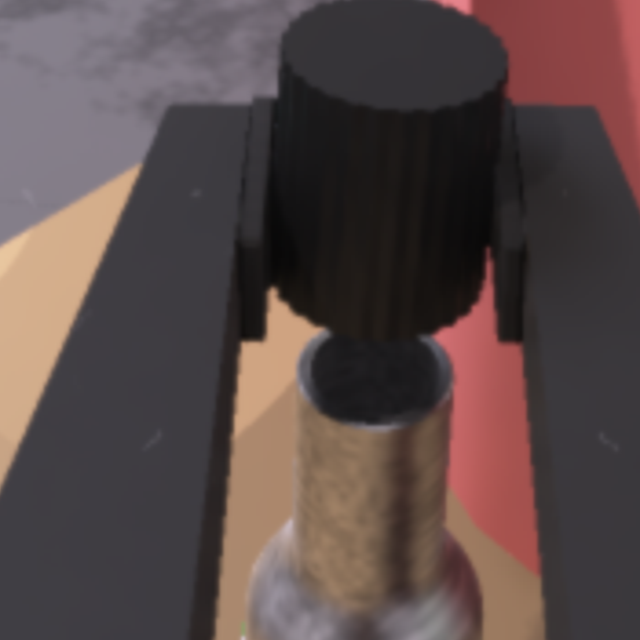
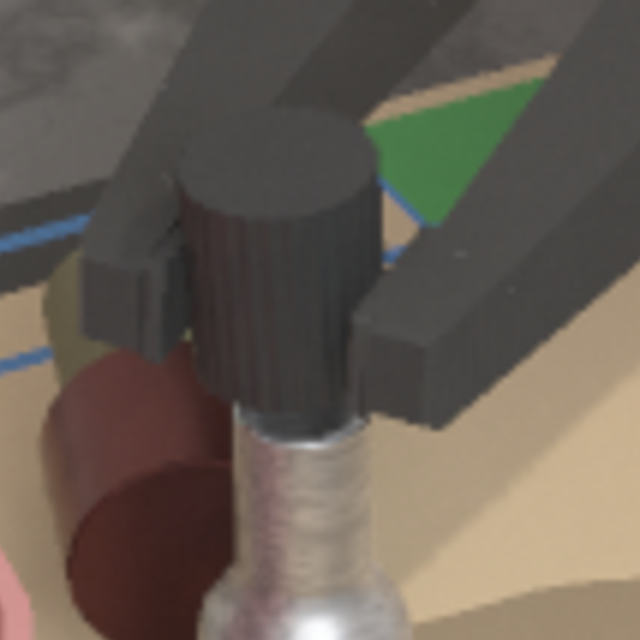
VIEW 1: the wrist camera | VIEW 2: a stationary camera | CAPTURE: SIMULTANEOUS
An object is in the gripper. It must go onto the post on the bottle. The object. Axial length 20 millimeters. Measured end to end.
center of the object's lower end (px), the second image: [292, 356]
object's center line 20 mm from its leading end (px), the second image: [277, 164]
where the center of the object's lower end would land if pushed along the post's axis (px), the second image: [292, 424]
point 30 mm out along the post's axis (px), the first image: [390, 50]
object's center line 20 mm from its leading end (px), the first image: [394, 52]
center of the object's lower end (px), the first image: [375, 269]
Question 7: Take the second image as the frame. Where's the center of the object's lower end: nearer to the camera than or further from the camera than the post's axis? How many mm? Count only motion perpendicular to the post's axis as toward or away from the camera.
nearer, 3 mm
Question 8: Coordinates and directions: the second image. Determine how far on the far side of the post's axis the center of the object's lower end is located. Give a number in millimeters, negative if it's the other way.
-3
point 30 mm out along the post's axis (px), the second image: [300, 114]
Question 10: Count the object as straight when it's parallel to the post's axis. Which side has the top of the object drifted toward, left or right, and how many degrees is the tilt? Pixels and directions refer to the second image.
Left, 3°
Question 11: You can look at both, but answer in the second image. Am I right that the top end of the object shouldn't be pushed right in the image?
No
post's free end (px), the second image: [303, 405]
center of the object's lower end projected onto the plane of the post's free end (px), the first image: [372, 341]
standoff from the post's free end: 7 mm
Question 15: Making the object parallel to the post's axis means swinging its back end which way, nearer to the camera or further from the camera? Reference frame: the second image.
further
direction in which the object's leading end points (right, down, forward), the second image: [0.06, 0.71, 0.70]
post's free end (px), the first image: [375, 369]
